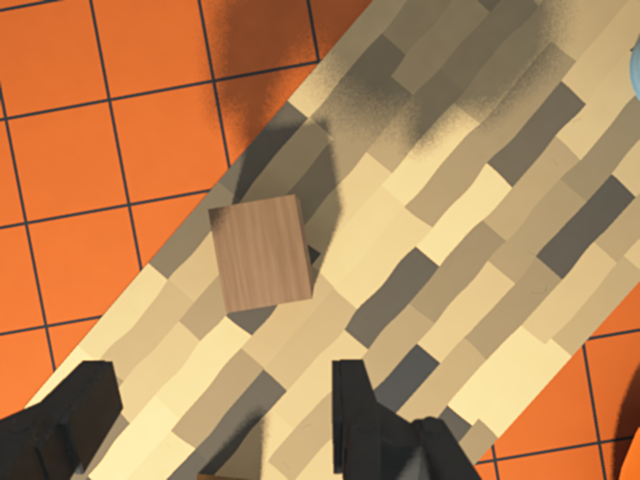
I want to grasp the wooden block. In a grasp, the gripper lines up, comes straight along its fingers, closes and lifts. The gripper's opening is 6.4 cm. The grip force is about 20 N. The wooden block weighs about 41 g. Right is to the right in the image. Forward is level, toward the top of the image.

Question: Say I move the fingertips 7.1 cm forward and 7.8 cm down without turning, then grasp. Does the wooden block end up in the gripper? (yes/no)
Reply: yes

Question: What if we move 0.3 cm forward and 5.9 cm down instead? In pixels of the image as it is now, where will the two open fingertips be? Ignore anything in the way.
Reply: [185, 327] and [328, 326]

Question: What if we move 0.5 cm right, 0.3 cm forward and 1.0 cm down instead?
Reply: [151, 364] and [347, 363]

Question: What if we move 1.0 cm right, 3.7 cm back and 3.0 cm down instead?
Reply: [187, 450] and [357, 450]
